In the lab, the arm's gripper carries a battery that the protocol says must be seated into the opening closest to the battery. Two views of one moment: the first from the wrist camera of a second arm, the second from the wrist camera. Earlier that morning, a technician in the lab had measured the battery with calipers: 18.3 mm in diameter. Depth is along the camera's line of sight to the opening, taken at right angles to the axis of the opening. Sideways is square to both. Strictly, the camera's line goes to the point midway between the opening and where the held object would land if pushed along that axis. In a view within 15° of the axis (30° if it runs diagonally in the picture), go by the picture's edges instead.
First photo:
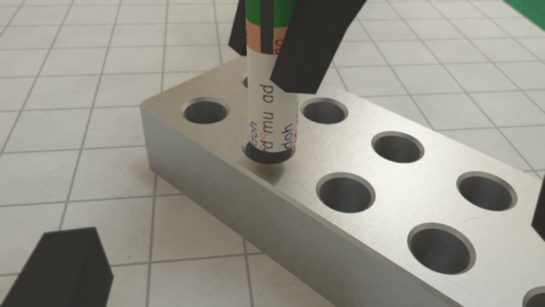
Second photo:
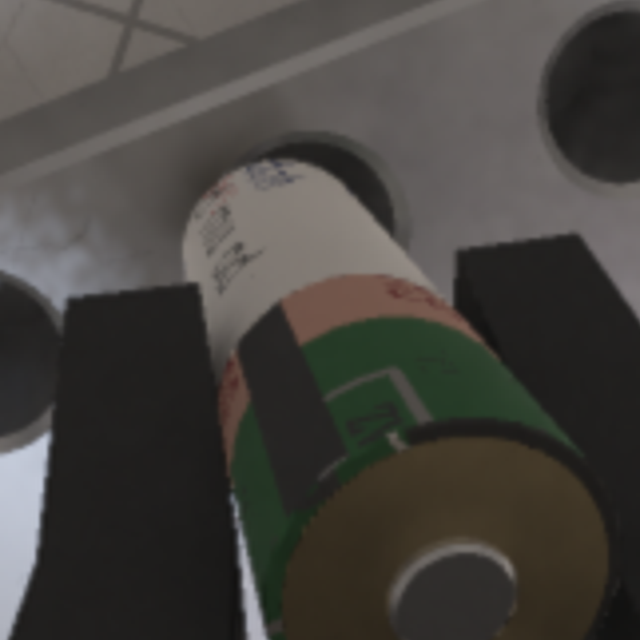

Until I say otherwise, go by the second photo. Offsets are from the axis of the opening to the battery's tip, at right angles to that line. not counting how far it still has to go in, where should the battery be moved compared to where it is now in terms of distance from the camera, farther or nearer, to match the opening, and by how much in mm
farther, 2 mm
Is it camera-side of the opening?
Yes.
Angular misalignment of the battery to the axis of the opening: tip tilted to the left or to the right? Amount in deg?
1° left
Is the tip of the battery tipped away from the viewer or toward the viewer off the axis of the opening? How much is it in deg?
2° away
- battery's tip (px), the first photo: (273, 137)
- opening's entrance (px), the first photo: (268, 146)
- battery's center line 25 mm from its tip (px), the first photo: (273, 81)
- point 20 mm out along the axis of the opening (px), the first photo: (270, 104)
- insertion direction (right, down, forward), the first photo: [-0.04, 0.78, 0.62]
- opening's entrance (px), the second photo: (307, 234)
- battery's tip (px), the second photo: (276, 252)
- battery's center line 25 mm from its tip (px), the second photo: (318, 334)
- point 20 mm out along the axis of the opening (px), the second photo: (340, 297)
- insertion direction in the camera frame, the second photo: [-0.06, -0.21, 0.98]
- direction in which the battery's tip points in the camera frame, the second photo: [-0.07, -0.17, 0.98]
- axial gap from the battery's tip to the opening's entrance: 7 mm
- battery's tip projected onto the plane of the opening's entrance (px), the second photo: (268, 231)
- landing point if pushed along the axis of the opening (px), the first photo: (272, 152)
